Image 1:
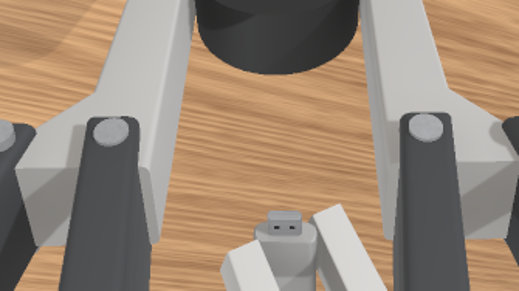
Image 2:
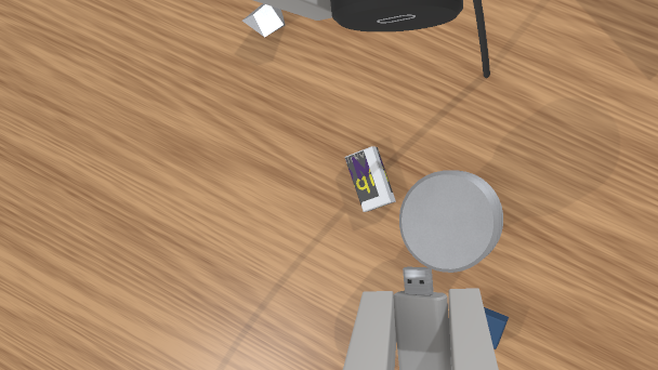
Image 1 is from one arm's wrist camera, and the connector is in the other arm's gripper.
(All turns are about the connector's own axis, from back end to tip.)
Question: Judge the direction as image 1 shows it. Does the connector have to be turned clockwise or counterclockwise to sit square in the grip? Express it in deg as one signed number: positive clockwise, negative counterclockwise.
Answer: -29

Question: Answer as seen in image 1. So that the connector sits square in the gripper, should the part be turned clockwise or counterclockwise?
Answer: counterclockwise

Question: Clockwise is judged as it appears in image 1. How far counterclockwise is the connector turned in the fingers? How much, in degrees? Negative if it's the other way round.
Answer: -29

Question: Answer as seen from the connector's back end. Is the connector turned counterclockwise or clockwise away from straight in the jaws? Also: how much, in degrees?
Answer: counterclockwise, 29 degrees
